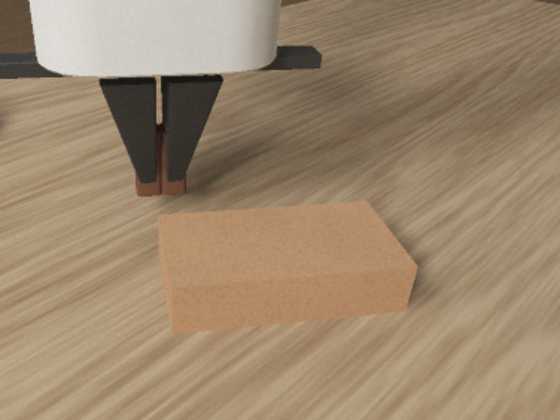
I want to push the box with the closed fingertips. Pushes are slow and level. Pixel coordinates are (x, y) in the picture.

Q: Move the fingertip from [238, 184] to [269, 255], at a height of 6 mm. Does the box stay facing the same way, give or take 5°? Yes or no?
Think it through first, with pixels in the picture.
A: In the picture, it goes mostly down.
The center of mass is at [277, 261]. Projected to the push's height, it's at [276, 271].
The push's line passes through the center of mass.
Pushing down, through the center of mass, slides it with almost no turn.
Answer: Yes
